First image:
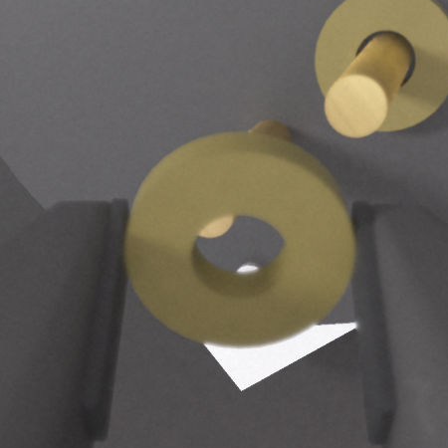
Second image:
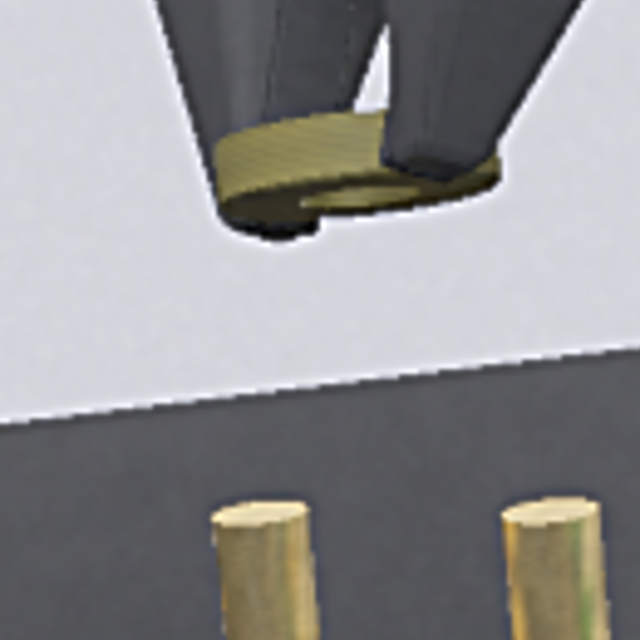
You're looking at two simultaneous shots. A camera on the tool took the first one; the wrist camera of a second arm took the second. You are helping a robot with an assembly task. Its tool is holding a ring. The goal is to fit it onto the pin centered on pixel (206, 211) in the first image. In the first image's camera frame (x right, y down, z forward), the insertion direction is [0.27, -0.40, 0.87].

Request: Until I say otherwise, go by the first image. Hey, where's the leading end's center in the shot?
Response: (240, 232)
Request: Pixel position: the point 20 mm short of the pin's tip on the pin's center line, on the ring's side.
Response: (142, 282)
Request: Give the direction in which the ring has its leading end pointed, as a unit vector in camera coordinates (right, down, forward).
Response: [0.01, -0.54, 0.84]
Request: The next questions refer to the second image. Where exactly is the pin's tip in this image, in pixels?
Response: (550, 511)
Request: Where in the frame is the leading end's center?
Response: (361, 197)
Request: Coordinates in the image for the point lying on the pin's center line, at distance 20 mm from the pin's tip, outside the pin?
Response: (523, 212)
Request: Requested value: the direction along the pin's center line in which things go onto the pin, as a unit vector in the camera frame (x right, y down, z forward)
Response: [0.09, 0.96, 0.27]
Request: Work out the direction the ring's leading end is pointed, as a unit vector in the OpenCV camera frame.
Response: [0.10, 0.99, -0.03]
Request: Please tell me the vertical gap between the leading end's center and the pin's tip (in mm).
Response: 21.1
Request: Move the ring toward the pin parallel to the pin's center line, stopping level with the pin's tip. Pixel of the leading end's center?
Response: (392, 508)
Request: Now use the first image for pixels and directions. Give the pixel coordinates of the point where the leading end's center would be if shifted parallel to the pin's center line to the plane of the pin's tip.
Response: (291, 163)
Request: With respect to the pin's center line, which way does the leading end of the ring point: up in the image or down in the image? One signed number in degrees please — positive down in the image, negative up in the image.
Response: -8
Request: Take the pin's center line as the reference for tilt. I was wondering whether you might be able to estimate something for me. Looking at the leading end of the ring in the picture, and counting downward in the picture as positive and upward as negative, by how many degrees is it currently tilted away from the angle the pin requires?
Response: -8°
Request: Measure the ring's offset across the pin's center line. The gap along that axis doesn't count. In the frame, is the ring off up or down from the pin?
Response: up
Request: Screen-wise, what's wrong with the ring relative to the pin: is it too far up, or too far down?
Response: It's too far up on the screen.
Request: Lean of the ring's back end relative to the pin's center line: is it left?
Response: no
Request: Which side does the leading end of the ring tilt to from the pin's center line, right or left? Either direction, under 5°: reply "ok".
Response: left
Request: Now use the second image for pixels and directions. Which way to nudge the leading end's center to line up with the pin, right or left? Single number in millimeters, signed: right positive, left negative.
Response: 10.5
